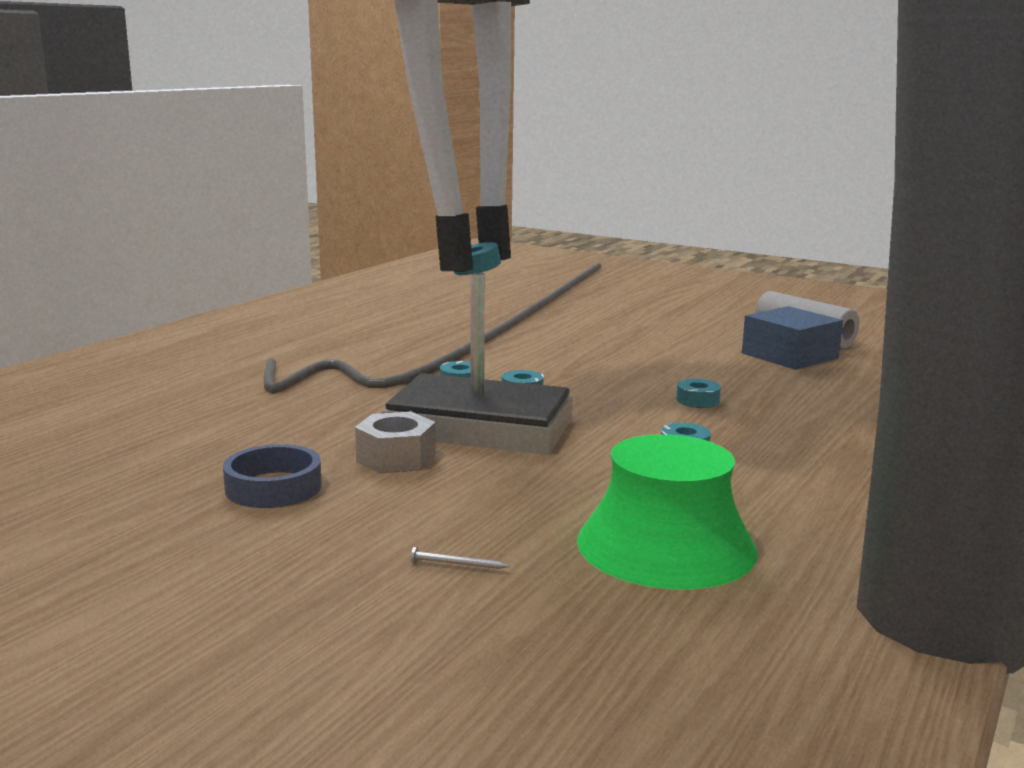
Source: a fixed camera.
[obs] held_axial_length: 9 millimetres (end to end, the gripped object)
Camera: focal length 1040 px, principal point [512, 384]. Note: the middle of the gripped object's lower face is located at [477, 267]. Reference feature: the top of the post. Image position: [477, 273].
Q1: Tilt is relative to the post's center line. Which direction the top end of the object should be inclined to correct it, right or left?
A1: It should be inclined to the right.
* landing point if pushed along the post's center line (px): [477, 273]
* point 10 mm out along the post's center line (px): [477, 253]

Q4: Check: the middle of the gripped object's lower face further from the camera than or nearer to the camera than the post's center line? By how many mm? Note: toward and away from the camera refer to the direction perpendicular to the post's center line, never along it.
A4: Can't tell exactly from this view: probably between 7.0 mm nearer and 3.0 mm further. I'd look again from closer, or from another side.
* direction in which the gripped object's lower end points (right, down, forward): [0.21, 0.92, 0.34]
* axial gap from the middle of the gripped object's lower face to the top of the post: 2.8 mm
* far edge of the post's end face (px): [477, 272]
